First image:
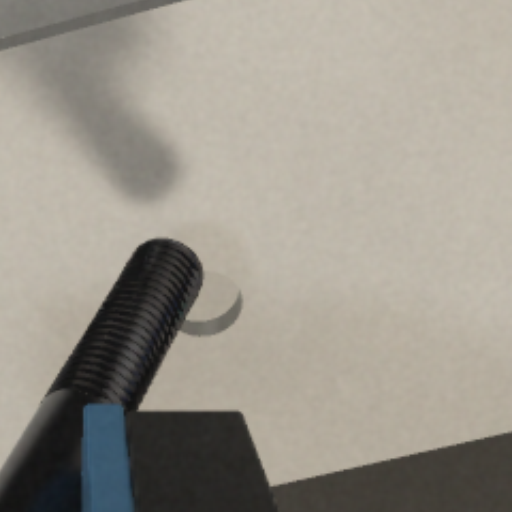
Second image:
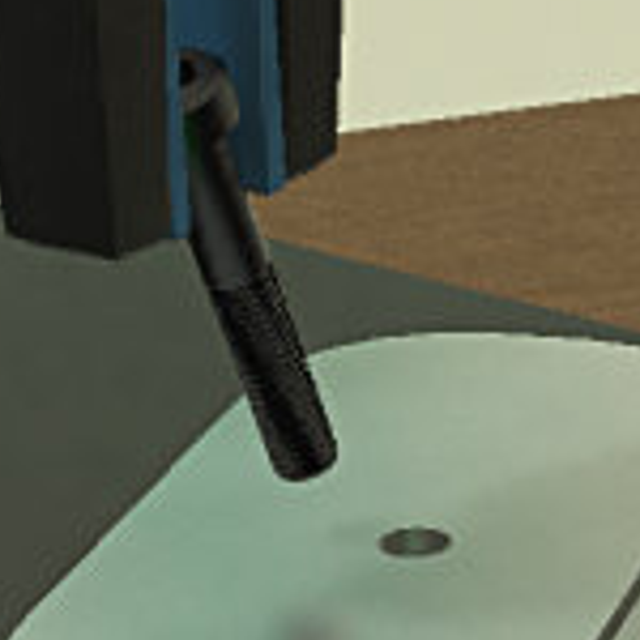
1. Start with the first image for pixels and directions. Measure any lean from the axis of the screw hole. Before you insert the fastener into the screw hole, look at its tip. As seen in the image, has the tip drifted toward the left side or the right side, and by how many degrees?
The right side, 21 degrees

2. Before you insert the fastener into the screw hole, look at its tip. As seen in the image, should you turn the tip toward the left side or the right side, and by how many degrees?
The left side, 21 degrees

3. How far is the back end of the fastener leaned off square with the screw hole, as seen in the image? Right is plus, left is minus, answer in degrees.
-21°

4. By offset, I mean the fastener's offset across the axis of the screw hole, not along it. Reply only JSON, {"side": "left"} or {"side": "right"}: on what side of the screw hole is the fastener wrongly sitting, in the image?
{"side": "left"}

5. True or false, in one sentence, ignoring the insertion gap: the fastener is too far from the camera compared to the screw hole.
False, it is not too far from the camera.

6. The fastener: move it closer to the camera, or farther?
Farther

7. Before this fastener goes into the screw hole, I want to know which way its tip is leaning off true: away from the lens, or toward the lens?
Away from the lens

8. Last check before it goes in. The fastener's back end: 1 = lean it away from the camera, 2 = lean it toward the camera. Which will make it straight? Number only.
1
